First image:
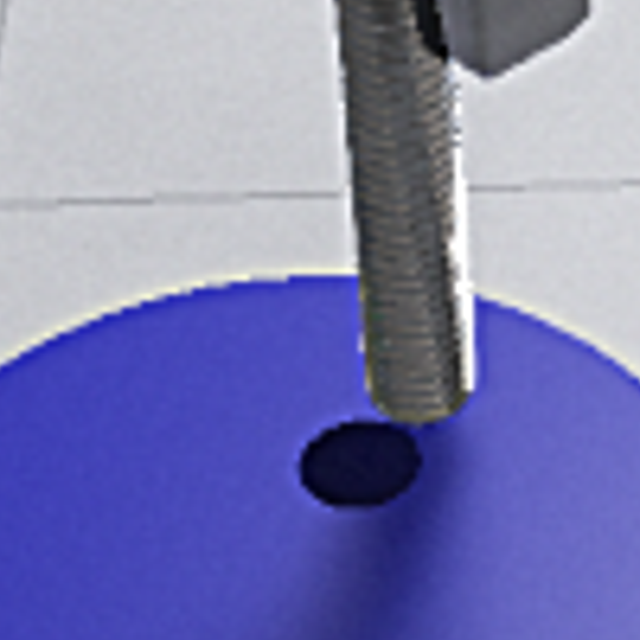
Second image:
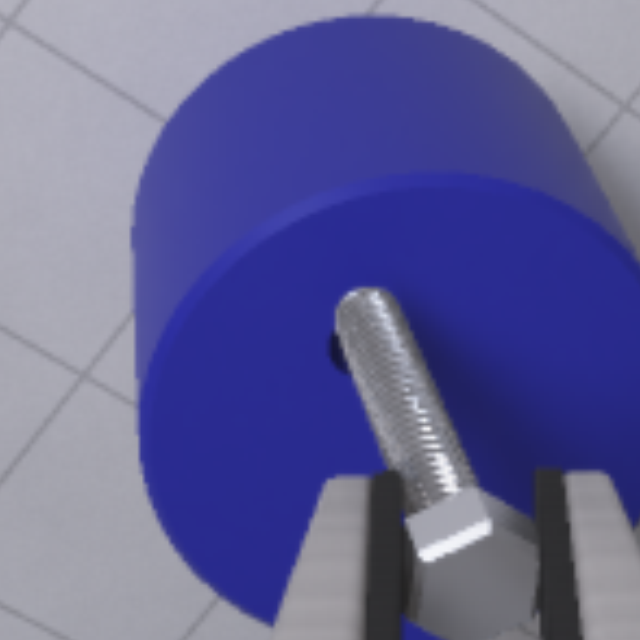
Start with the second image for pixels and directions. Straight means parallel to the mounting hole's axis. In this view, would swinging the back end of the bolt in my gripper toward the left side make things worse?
No
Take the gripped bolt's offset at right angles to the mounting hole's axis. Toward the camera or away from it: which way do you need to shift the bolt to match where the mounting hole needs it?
Away
